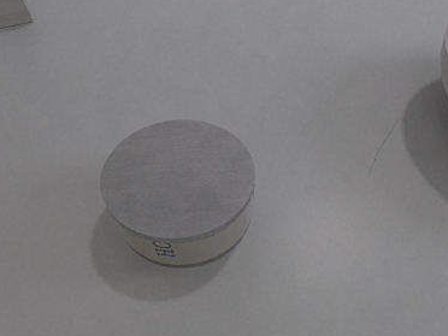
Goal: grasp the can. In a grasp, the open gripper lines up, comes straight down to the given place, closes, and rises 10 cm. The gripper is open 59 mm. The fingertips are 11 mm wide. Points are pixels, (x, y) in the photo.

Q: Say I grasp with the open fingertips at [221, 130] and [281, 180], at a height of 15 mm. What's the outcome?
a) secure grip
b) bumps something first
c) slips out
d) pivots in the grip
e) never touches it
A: e
